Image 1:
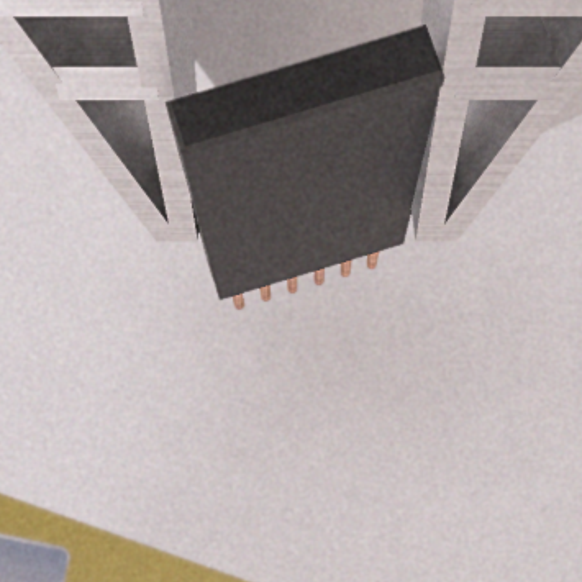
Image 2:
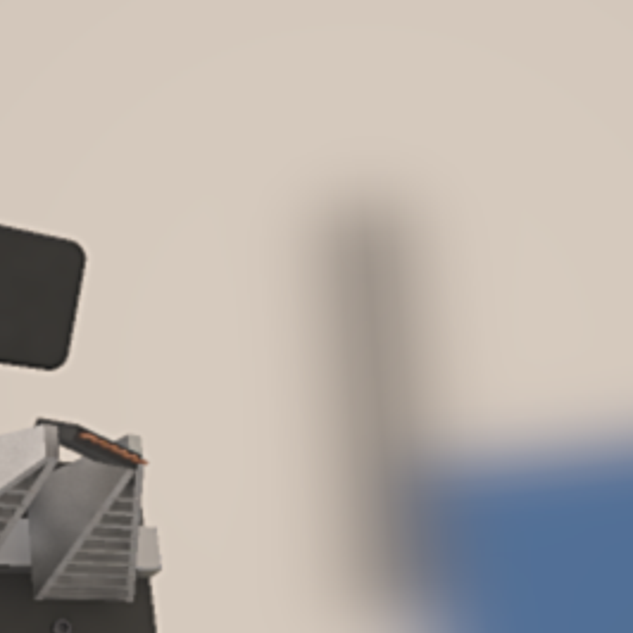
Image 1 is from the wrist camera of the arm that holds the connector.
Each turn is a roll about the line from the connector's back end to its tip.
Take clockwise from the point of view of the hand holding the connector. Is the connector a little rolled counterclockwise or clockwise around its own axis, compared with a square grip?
counterclockwise
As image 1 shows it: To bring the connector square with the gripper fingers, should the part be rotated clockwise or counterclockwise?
clockwise
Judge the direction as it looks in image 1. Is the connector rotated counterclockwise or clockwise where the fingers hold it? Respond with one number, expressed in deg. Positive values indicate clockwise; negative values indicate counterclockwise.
-18
